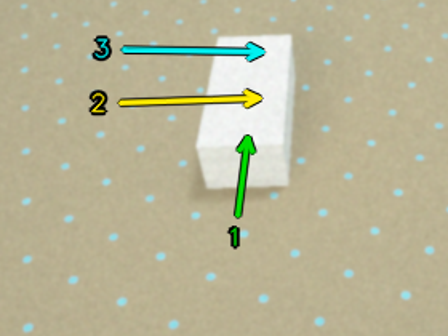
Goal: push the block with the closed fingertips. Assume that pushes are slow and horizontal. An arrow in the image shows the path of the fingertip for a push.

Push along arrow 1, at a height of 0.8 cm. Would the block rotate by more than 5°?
No
